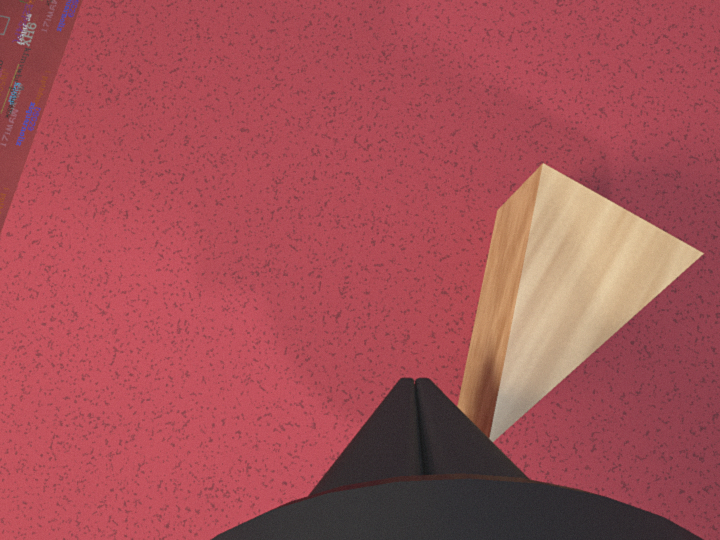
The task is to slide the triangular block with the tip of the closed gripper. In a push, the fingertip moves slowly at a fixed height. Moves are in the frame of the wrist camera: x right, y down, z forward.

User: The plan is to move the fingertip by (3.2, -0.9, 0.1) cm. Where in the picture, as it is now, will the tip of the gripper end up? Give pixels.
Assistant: (552, 361)

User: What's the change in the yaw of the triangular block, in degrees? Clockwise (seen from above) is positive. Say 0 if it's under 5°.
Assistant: -32

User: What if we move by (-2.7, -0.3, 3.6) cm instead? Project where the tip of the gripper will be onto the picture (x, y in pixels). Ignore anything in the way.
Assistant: (311, 359)

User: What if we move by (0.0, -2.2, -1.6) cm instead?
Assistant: (421, 310)

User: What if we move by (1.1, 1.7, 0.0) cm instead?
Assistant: (461, 473)

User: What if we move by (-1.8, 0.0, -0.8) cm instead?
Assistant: (331, 408)

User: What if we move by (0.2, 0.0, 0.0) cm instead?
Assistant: (422, 399)

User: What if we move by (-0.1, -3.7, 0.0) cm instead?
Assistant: (410, 239)
